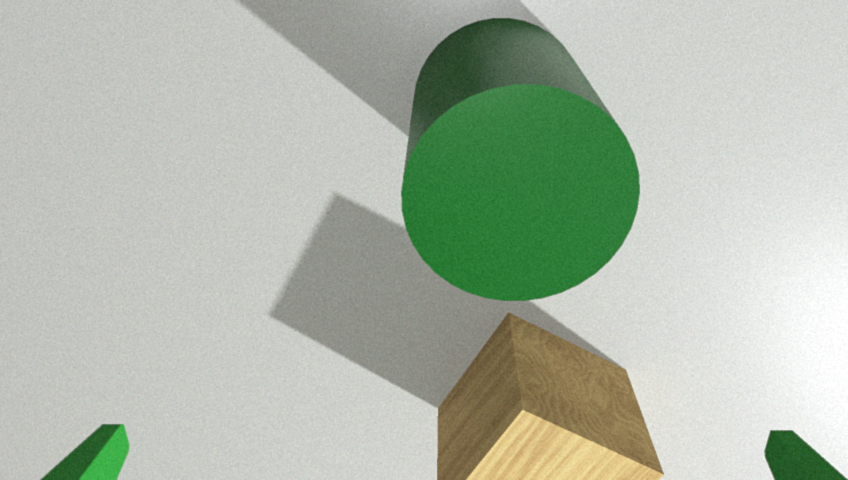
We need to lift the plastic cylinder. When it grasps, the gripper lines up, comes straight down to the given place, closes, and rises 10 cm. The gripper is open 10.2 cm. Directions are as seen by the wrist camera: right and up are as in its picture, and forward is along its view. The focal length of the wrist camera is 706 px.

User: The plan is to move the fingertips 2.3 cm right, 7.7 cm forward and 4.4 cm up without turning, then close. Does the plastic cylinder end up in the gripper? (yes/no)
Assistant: yes
